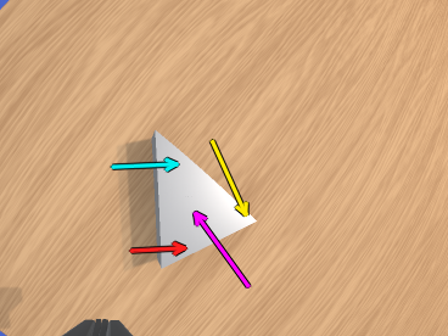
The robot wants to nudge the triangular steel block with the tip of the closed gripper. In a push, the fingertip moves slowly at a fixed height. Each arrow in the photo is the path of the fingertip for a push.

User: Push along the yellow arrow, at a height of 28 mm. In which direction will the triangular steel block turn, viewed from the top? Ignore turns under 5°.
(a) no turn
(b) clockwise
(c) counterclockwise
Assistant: b
